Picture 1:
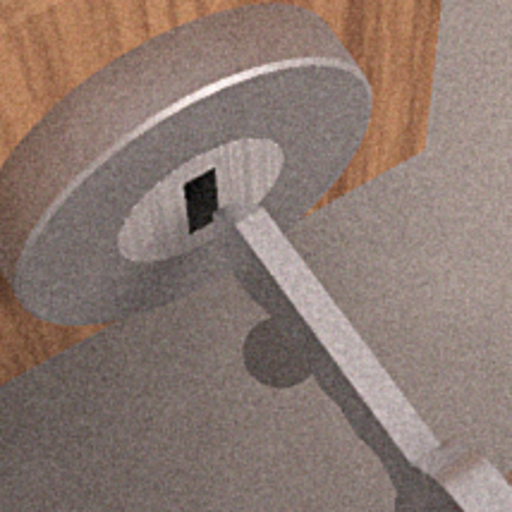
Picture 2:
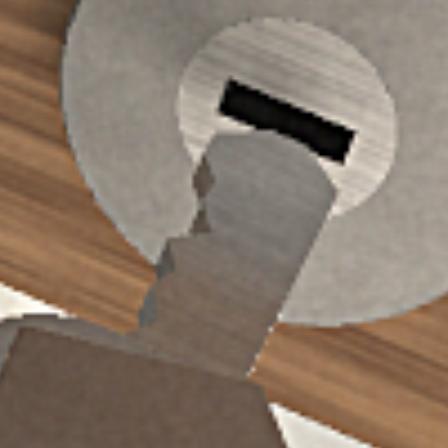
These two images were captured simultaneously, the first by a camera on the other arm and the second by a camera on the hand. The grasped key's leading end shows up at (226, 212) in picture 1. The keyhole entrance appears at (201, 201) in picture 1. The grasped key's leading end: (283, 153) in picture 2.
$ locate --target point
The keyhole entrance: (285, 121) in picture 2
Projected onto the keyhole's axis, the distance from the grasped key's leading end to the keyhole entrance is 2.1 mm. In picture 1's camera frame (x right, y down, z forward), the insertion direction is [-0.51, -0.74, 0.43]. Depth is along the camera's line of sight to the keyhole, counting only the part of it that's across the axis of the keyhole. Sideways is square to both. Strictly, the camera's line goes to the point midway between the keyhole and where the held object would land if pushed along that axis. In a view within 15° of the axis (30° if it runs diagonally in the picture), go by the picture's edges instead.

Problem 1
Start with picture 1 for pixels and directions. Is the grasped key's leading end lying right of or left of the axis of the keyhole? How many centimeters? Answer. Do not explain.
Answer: right, 0.11 cm
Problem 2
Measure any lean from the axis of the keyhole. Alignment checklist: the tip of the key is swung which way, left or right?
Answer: left
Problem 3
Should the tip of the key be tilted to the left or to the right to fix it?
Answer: The tip should be tilted to the right.
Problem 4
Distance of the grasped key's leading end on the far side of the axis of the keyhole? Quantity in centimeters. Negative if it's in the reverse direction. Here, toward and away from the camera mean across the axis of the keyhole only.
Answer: -0.05
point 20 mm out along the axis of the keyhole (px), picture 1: (340, 413)
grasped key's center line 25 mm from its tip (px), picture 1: (421, 477)
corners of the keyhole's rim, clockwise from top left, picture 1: (182, 183), (214, 166), (219, 218), (189, 234)
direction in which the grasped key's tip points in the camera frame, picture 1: [-0.56, -0.72, 0.41]
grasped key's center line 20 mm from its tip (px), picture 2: (184, 330)
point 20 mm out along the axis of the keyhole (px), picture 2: (196, 280)
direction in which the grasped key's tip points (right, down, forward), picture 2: [0.33, -0.49, 0.80]
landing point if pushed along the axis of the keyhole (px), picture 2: (291, 138)
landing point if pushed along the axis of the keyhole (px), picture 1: (212, 191)
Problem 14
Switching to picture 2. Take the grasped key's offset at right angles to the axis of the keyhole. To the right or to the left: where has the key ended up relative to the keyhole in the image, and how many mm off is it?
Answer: To the right, 0.8 mm
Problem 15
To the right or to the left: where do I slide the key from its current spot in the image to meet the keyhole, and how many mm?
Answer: To the left, 0.8 mm
